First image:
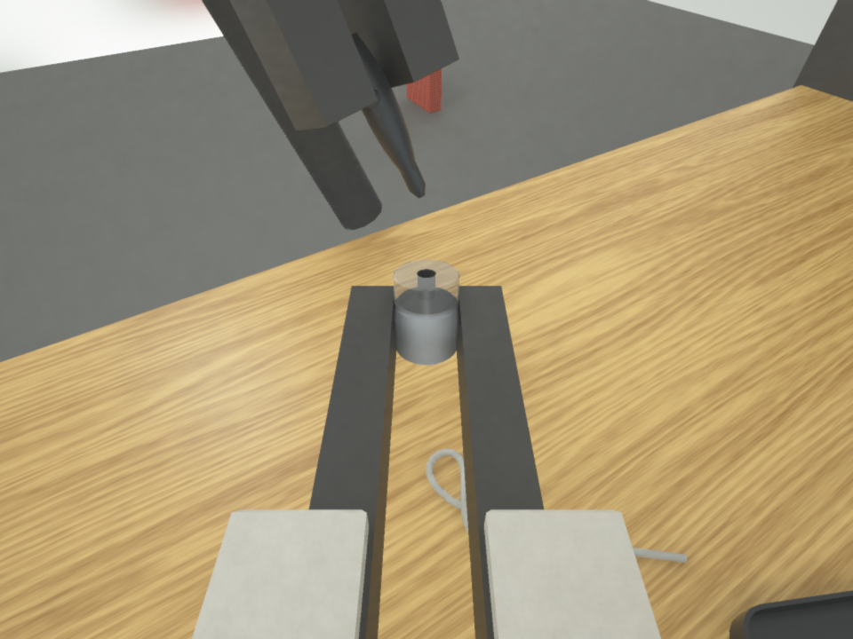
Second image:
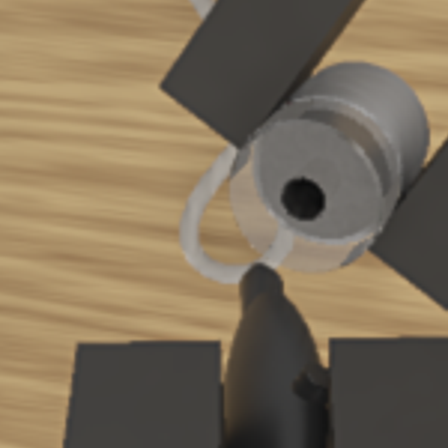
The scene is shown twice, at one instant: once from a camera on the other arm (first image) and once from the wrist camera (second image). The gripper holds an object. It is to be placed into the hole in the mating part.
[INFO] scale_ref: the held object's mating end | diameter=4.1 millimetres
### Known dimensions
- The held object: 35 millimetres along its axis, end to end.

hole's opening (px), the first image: [426, 273]
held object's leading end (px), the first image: [421, 196]
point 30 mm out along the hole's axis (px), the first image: [426, 152]
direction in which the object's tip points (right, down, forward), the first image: [0.40, 0.76, 0.51]
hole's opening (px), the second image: [303, 199]
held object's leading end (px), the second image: [259, 270]
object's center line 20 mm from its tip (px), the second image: [272, 407]
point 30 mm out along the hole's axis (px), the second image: [209, 313]
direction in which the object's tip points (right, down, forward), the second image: [-0.07, -0.65, 0.76]
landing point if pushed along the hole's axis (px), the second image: [319, 196]
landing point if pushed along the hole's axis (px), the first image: [421, 276]
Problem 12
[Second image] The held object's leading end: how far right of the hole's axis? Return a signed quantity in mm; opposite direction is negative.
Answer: 1.8
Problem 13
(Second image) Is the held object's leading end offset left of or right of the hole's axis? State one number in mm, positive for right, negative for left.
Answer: 1.8
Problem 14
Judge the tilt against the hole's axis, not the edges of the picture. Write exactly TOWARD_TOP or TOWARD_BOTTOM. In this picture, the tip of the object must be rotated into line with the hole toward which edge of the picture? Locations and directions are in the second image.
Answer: TOWARD_BOTTOM
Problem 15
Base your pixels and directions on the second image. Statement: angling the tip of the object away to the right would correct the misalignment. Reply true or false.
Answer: true
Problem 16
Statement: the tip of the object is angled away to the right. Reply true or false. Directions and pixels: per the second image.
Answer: false
